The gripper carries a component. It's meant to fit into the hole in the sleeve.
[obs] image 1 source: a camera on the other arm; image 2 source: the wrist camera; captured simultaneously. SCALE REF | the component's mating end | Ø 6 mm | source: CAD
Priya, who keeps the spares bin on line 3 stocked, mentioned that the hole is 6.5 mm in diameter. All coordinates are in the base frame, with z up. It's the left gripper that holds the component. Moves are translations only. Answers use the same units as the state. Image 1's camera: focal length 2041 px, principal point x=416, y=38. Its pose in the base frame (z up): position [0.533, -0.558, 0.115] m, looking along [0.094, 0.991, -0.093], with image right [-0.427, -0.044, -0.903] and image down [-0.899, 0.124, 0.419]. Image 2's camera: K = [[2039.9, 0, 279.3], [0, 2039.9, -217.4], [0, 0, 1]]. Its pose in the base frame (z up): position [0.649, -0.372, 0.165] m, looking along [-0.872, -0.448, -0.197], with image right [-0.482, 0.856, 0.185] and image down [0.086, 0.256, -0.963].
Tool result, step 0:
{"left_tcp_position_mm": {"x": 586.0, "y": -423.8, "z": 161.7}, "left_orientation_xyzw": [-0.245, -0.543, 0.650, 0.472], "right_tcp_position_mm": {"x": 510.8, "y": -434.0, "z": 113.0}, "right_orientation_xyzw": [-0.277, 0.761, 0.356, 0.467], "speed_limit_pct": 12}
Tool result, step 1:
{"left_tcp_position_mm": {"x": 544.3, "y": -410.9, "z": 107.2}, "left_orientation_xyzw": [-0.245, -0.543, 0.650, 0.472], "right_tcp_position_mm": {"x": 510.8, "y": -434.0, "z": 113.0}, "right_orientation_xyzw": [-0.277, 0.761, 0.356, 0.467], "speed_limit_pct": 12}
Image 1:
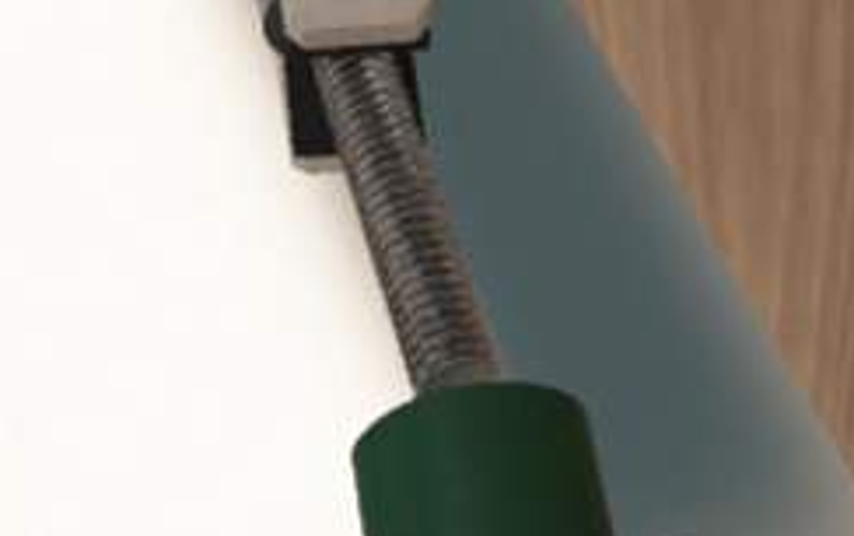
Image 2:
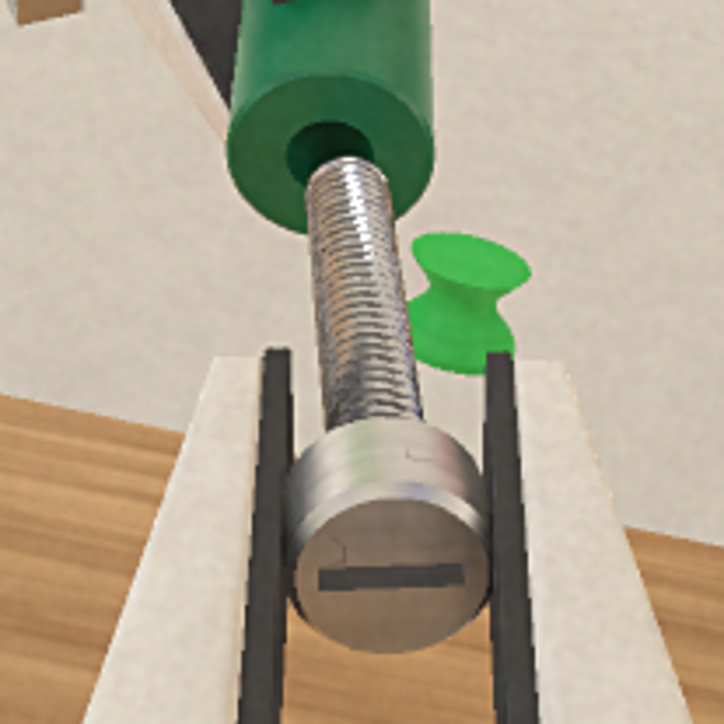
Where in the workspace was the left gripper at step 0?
{"x": 586.0, "y": -423.8, "z": 161.7}

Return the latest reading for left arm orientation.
[-0.245, -0.543, 0.650, 0.472]

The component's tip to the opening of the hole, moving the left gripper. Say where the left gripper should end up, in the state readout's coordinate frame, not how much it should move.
{"x": 541.6, "y": -413.9, "z": 108.0}
